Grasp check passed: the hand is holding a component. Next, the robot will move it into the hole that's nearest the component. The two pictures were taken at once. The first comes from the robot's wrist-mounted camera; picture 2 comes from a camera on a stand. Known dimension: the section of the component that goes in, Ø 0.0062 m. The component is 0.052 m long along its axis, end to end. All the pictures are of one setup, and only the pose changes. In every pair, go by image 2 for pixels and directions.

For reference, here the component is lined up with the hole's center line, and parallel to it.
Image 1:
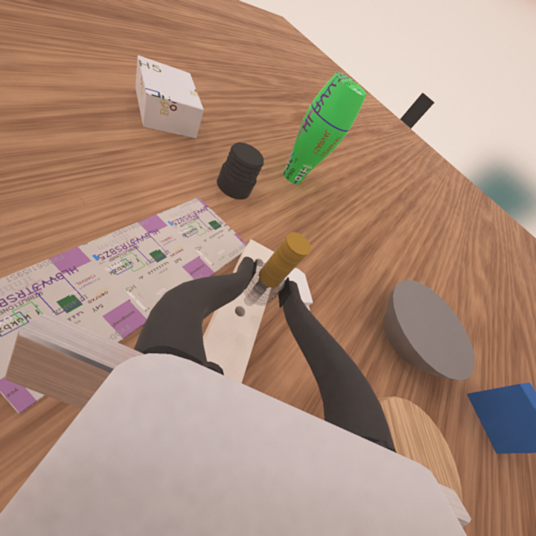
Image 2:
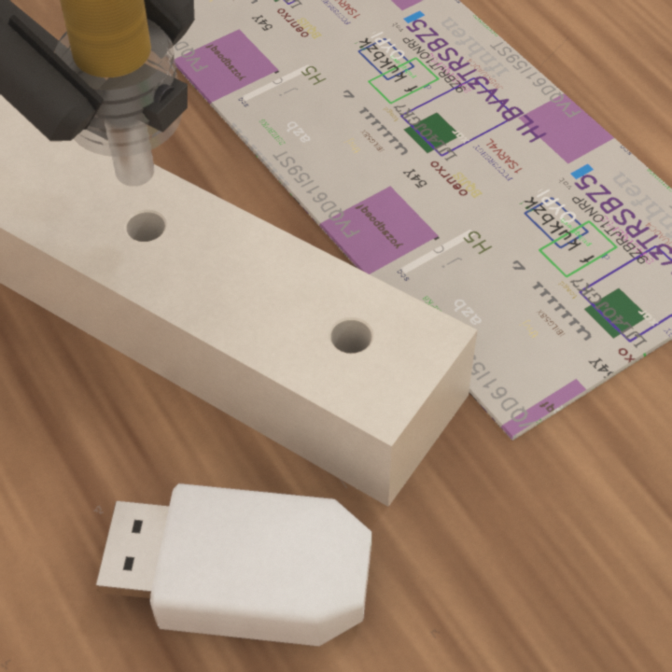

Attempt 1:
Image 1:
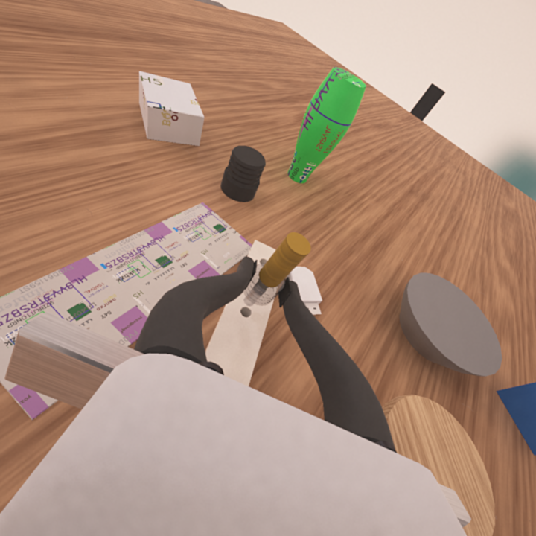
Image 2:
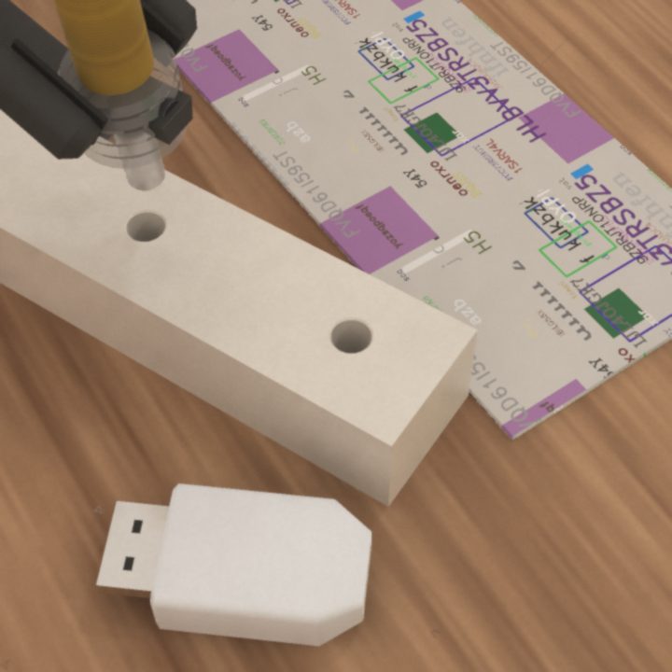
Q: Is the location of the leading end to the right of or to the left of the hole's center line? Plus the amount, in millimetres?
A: 1.6 mm right
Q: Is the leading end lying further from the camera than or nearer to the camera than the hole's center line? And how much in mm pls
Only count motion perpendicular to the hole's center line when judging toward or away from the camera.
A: 1.1 mm further

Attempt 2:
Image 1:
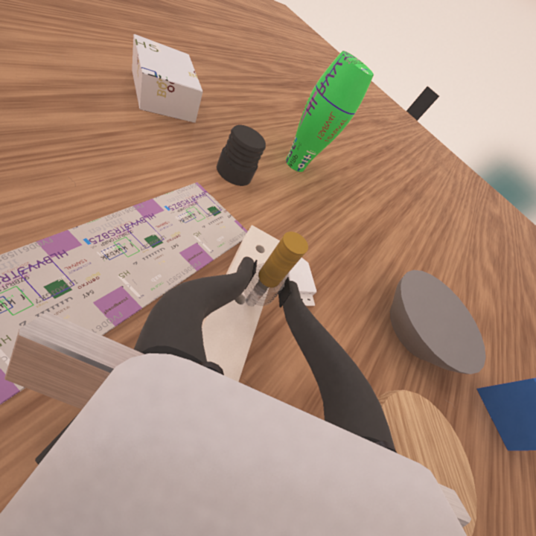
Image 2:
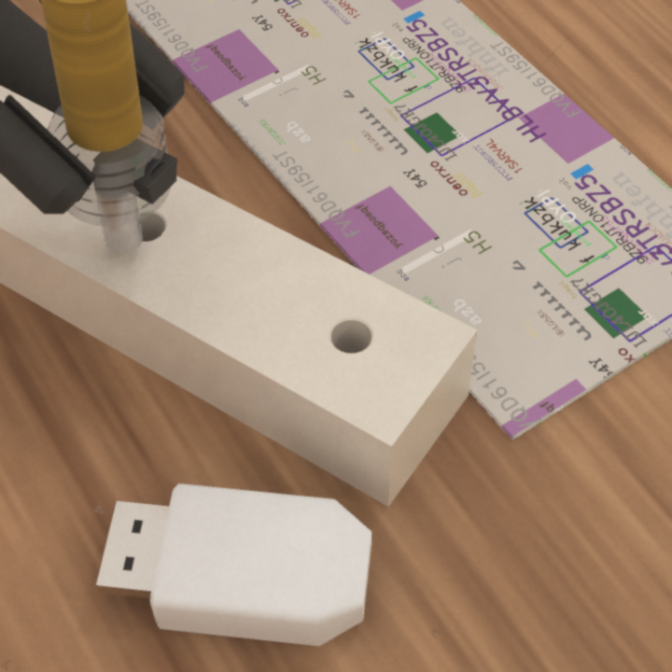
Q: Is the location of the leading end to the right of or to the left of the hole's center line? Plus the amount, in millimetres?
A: 3.9 mm left
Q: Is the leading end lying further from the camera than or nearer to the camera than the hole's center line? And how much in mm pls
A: 3.9 mm nearer
